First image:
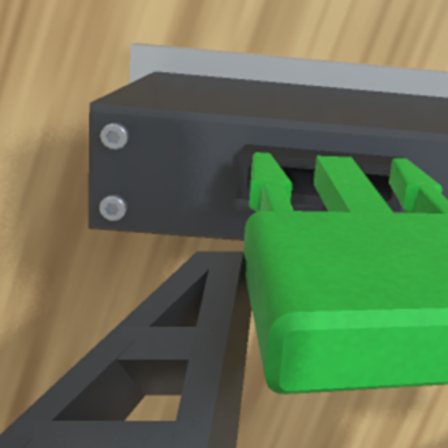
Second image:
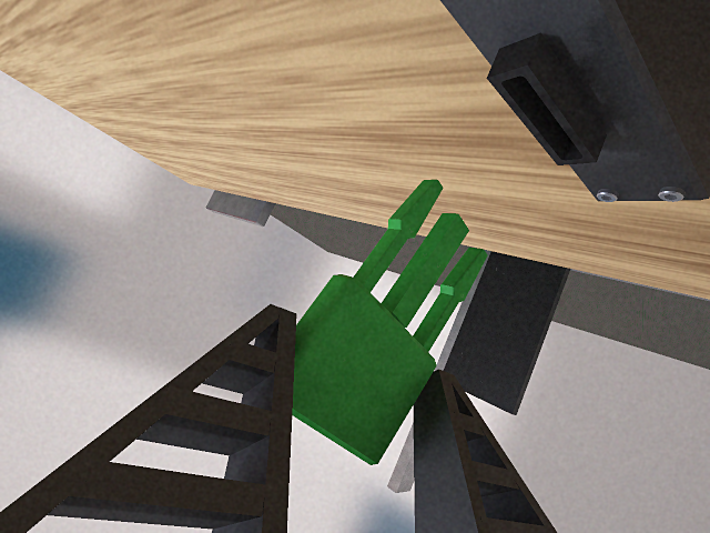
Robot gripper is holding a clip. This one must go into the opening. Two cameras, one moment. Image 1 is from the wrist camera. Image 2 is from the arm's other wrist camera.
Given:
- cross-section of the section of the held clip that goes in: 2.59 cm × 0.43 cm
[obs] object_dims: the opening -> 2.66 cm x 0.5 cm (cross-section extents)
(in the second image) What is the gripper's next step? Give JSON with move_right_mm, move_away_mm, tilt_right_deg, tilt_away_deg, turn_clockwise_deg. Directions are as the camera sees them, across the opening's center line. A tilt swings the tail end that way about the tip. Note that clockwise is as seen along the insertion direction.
{"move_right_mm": 8.9, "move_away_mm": -4.7, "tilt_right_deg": 9, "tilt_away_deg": 11, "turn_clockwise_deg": -1}
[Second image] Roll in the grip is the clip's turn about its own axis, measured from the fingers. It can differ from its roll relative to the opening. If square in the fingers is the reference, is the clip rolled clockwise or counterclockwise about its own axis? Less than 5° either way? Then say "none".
clockwise
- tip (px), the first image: (331, 169)
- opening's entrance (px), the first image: (320, 183)
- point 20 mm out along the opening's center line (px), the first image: (312, 221)
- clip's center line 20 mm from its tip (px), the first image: (364, 220)
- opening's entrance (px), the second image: (544, 122)
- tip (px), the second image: (456, 220)
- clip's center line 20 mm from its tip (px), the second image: (406, 295)
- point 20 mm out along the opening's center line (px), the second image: (509, 210)
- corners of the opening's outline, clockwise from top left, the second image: (499, 82), (523, 74), (584, 158), (561, 160)
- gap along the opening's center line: 23.9 mm
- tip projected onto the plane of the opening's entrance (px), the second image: (497, 123)
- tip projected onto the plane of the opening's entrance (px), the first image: (338, 132)
